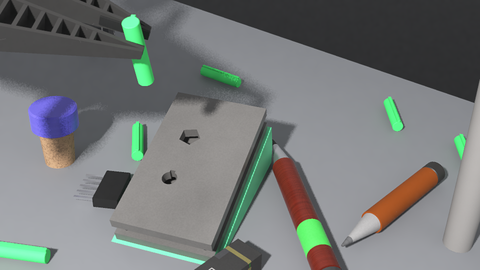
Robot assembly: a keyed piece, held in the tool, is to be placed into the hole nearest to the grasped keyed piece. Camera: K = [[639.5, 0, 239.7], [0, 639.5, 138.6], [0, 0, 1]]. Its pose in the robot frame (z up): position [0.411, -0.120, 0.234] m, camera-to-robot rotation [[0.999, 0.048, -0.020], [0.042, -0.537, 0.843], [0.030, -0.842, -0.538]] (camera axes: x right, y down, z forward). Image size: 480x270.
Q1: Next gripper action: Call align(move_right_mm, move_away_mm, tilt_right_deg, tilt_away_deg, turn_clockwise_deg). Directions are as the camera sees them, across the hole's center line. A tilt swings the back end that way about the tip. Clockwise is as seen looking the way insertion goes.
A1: align(0.1, -0.1, 1, 3, 9)
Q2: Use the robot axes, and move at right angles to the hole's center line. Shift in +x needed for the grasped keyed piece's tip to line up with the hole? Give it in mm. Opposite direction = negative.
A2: 0.1
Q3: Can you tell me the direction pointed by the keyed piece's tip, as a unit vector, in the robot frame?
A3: [0.09, 0.33, -0.94]
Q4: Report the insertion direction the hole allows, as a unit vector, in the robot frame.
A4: [0.08, 0.28, -0.96]
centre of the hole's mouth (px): [169, 178]
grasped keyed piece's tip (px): [146, 80]
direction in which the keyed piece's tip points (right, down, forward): [0.07, 0.62, 0.78]
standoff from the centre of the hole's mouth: 69.4 mm
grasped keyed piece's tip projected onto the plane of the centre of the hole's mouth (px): [169, 177]
